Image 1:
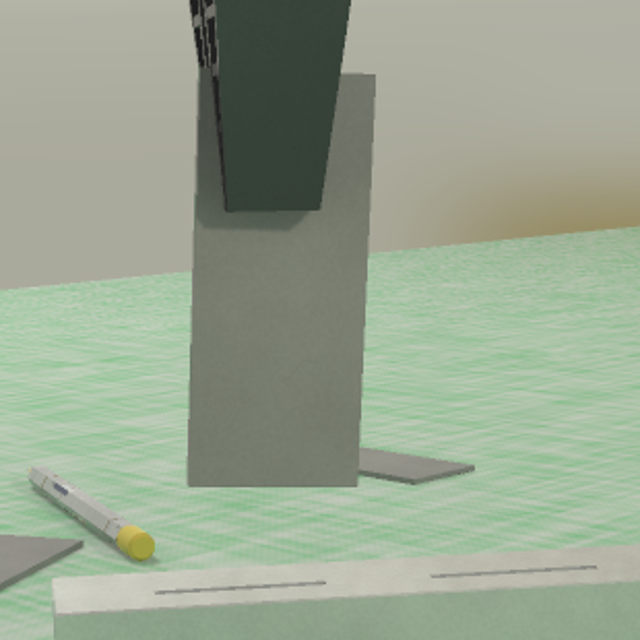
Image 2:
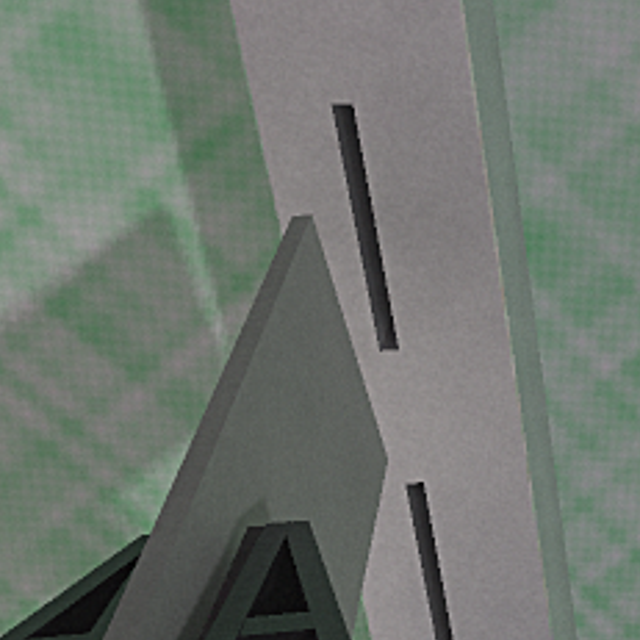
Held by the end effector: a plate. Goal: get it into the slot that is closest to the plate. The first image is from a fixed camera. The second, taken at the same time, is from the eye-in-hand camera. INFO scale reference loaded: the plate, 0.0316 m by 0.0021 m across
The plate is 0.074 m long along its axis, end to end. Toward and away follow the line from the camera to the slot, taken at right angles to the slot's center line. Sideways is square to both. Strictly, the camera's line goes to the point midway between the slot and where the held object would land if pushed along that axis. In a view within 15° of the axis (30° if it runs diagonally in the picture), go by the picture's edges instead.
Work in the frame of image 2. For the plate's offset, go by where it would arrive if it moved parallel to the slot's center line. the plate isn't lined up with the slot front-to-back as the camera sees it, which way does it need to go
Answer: forward, toward the camera
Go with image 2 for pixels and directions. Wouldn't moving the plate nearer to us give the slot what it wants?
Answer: Yes
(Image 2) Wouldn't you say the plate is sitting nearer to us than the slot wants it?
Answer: No
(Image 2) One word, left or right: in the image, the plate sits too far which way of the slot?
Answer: right
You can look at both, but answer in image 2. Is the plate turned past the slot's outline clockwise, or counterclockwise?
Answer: counterclockwise
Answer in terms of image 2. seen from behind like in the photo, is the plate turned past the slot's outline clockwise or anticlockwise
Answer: anticlockwise
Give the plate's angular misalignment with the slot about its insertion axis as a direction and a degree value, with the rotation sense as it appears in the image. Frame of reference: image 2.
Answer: anticlockwise 4 deg
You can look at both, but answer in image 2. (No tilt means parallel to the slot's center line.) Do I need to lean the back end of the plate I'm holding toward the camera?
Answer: Yes.
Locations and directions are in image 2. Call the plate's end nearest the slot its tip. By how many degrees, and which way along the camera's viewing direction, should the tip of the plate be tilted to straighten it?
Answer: 2° away from the camera
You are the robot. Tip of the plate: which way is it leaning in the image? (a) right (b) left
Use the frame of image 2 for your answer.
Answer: b
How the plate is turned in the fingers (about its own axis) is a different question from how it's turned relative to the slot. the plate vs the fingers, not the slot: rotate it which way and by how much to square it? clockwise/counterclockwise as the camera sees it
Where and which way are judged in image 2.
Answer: clockwise, 4°
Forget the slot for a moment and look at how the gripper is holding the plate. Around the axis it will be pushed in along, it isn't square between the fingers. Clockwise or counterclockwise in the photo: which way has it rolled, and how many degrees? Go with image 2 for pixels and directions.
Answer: counterclockwise, 4 degrees
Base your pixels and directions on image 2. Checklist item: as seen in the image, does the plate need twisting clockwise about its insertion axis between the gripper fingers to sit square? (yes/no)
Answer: Yes
